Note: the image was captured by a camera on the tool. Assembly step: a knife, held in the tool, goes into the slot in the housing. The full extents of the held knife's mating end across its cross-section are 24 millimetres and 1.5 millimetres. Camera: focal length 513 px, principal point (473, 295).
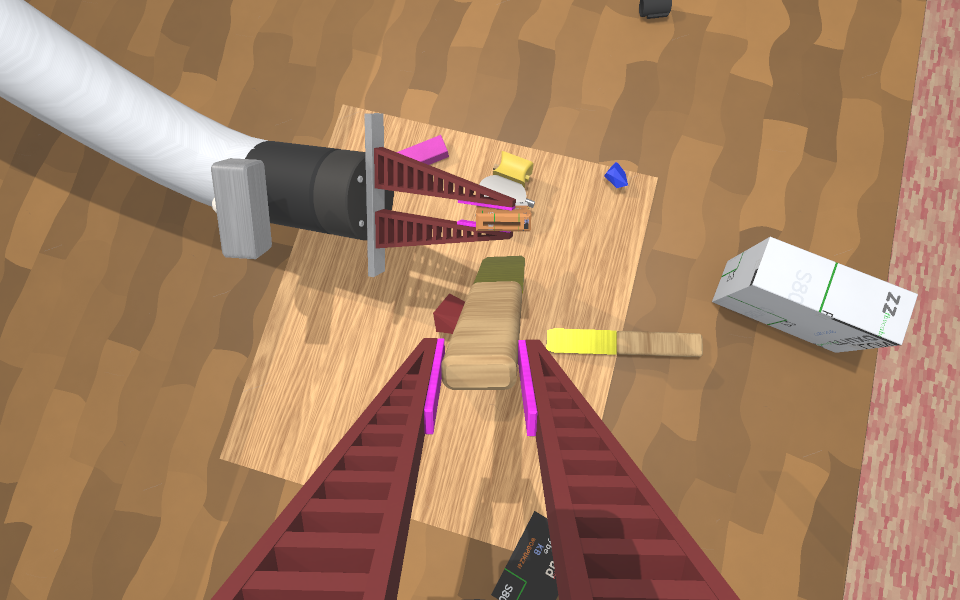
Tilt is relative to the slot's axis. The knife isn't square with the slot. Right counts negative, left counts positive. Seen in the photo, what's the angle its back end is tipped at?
5°
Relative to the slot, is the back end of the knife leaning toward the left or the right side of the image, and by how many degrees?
Toward the left side, 5 degrees
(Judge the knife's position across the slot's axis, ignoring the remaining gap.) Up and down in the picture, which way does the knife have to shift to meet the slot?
Up
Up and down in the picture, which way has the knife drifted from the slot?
Down
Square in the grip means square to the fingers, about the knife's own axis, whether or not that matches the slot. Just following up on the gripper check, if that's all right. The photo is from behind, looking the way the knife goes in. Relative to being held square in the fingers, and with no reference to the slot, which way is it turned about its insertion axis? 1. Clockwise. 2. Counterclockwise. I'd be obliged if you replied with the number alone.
2
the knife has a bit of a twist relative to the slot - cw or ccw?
ccw
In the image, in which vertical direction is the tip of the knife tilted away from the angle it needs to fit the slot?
Down
